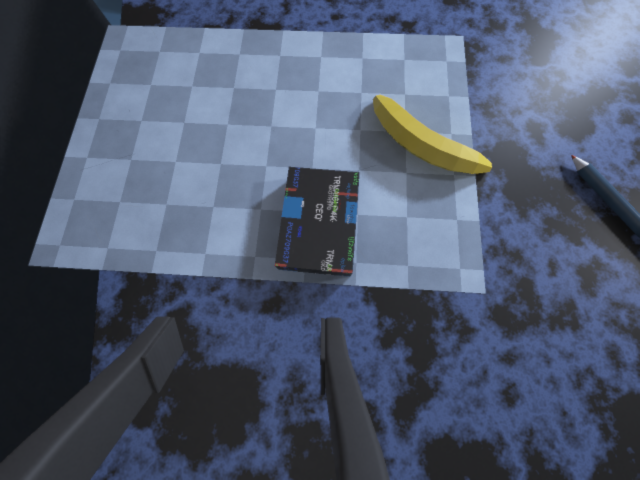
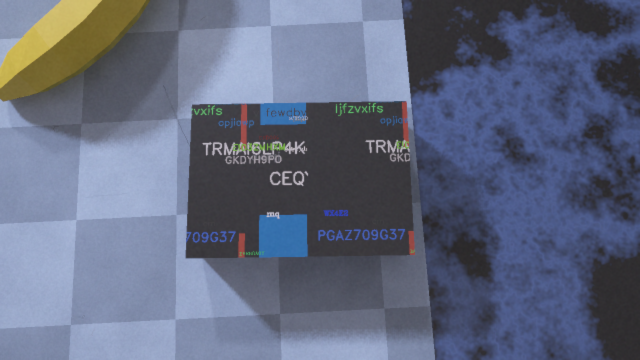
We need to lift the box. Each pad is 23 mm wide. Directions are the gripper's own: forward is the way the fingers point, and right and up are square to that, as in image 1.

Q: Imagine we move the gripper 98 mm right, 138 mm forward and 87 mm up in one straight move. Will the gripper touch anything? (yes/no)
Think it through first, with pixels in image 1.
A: Path of the gripper's tip: (250, 334) to (395, 135)
Height above the table: 103 mm to 53 mm
Nothing is in the way.
Answer: no

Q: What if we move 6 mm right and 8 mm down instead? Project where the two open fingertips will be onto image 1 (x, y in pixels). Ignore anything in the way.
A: (193, 346) and (332, 347)

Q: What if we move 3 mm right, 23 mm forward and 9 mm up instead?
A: (199, 293) and (326, 293)

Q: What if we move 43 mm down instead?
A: (195, 389) and (321, 390)

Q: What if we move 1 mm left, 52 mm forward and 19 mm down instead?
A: (218, 301) and (321, 302)

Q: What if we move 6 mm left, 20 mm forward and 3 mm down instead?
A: (186, 312) and (310, 313)

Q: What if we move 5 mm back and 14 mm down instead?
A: (180, 361) and (321, 362)

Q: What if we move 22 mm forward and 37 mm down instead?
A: (208, 352) and (322, 353)
